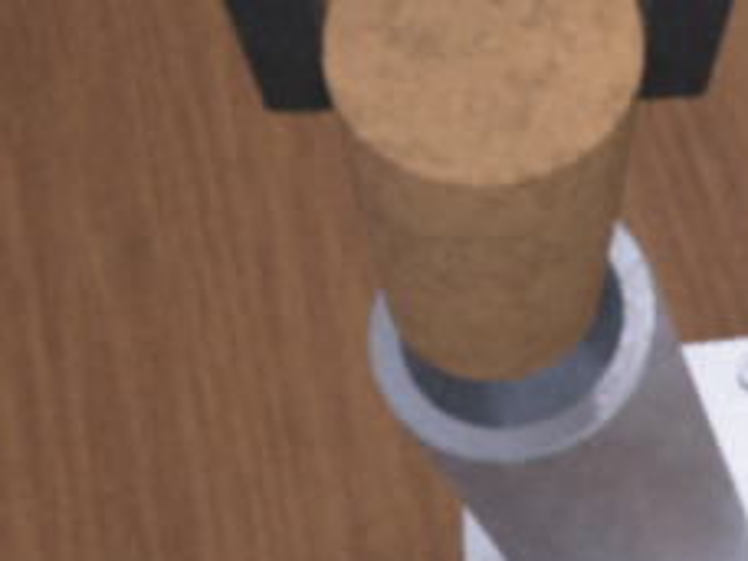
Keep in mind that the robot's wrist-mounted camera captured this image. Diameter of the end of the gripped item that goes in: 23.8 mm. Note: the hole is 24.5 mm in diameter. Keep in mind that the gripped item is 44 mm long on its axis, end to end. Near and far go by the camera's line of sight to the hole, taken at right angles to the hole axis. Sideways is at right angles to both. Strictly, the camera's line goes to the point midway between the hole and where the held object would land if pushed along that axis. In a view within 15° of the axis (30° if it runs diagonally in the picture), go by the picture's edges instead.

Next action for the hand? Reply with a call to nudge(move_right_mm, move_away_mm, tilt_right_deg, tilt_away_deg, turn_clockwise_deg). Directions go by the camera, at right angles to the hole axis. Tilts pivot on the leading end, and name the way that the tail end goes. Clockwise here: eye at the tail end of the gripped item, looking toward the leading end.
nudge(-0.4, 4.3, -11, 6, 0)
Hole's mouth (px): (510, 318)
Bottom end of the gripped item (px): (492, 278)
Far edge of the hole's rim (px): (461, 229)
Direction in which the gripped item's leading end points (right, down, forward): [0.02, 0.53, 0.85]
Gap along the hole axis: 17.7 mm
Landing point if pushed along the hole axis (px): (531, 349)
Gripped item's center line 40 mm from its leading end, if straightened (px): (377, 71)
